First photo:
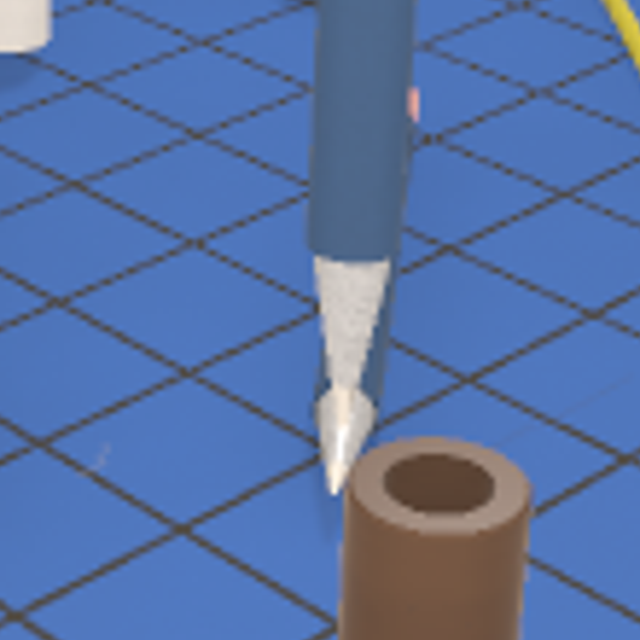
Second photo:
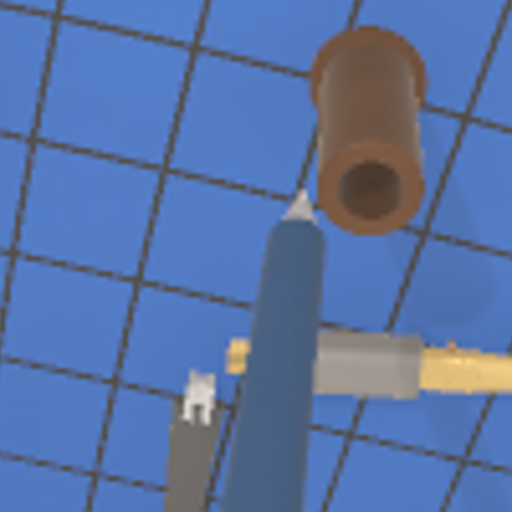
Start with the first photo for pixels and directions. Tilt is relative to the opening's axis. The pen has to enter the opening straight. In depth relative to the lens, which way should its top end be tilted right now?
Toward the lens
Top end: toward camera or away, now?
away
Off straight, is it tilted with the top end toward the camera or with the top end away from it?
Top away
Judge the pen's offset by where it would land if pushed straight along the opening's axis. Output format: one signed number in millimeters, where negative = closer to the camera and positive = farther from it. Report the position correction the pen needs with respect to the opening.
-4.3
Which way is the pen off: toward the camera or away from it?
Away from the camera, 4.3 mm.
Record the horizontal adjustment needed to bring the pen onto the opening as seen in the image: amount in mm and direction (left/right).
7.8 mm right
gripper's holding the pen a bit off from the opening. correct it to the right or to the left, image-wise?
to the right
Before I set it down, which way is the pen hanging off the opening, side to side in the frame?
Left
